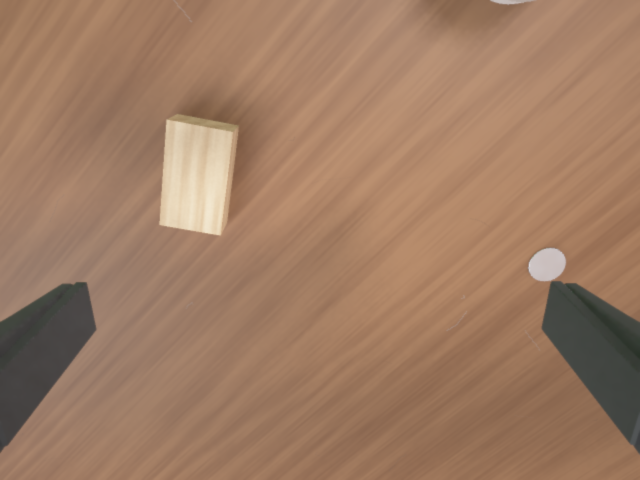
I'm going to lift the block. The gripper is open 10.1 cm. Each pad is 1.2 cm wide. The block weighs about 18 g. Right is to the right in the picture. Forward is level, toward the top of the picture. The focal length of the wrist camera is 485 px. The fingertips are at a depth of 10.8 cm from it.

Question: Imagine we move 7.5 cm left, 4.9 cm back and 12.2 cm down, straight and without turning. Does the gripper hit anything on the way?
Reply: No.

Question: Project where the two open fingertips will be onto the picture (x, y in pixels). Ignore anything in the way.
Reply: [64, 268] and [269, 267]

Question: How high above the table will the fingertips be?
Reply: 3.1 cm
